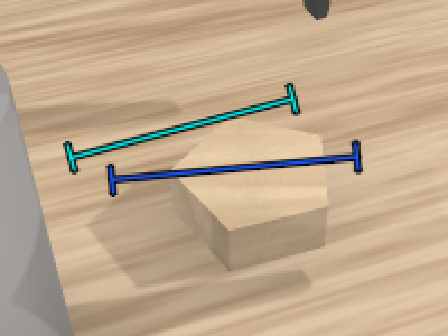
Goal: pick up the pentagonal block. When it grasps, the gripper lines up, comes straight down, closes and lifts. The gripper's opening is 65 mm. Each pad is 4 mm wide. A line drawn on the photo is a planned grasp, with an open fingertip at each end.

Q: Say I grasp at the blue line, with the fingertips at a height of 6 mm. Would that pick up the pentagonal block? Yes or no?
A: Yes
